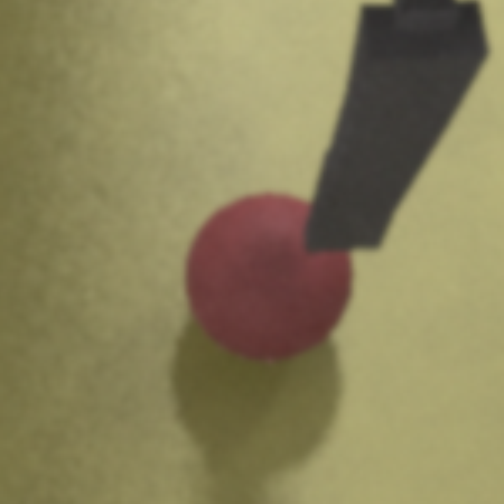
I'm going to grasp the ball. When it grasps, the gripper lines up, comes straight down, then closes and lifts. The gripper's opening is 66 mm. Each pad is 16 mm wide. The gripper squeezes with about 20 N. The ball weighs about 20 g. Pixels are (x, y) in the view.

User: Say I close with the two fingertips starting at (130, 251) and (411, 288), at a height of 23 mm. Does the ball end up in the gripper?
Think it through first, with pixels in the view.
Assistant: Way in: clear.
The fingers overlap it by 17 mm from their tips.
Width at the pads: 38 mm
Once gripped, the pads press on it about 10° from head-on.
Weight: about 20 g
Center of mass: (268, 276), 1 mm horizontally from the middle of where it's gripped
The pads can hold that.
Answer: Yes.
